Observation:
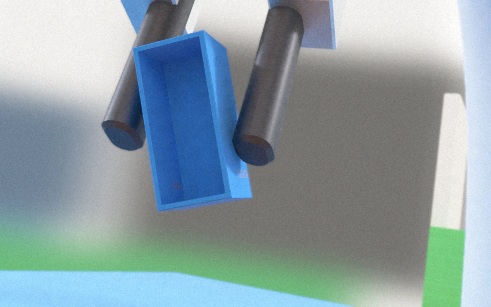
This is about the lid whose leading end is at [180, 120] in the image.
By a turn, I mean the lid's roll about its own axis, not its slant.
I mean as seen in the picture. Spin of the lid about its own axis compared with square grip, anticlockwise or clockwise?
Anticlockwise

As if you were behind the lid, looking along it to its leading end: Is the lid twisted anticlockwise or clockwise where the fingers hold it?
Clockwise

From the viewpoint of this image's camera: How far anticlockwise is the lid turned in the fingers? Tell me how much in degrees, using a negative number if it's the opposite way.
17
